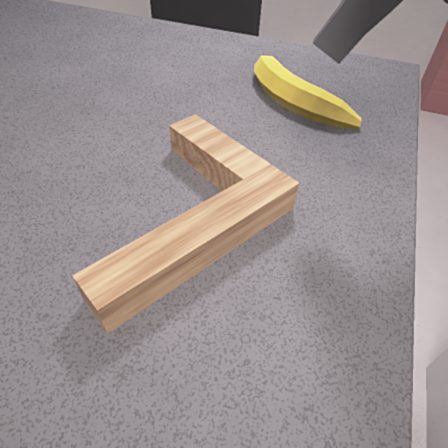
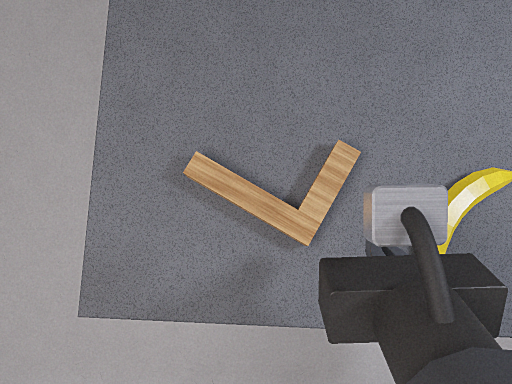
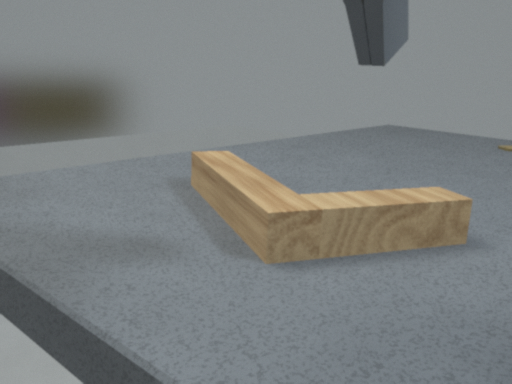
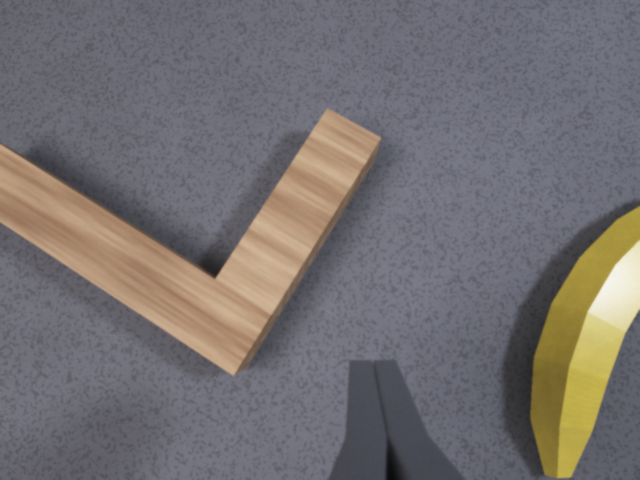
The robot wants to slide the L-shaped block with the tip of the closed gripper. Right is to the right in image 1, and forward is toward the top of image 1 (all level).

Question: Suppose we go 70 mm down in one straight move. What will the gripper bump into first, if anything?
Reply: Nothing
